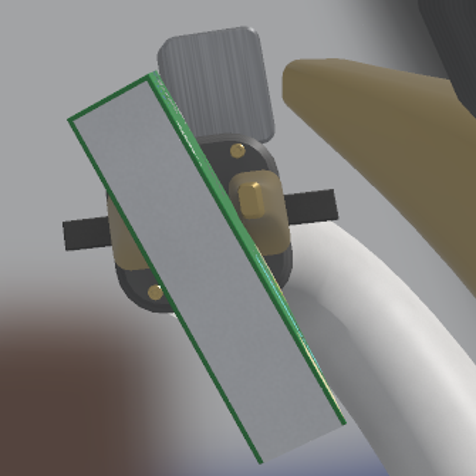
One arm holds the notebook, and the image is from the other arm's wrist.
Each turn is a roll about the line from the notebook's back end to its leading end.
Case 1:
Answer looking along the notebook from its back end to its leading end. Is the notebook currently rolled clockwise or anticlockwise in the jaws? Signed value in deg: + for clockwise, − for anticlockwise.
21

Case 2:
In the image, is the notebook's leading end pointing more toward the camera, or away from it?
Toward

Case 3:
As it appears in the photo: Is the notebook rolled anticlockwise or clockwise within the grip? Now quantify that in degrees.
21° anticlockwise

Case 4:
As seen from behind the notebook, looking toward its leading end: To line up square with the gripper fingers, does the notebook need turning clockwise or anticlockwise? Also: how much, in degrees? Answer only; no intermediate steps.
21° anticlockwise

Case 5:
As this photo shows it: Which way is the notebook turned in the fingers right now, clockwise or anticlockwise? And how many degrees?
21° anticlockwise
